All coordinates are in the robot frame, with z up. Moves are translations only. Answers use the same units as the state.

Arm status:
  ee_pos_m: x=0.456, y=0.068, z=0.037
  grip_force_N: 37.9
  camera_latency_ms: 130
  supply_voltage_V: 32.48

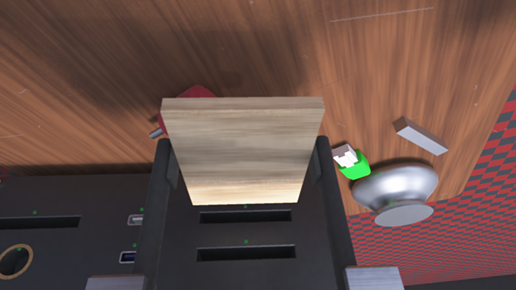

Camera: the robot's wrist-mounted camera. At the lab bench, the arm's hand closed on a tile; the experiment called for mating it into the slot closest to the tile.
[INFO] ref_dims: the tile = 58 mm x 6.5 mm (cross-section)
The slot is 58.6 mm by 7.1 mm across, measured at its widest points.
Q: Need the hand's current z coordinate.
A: 0.037 m
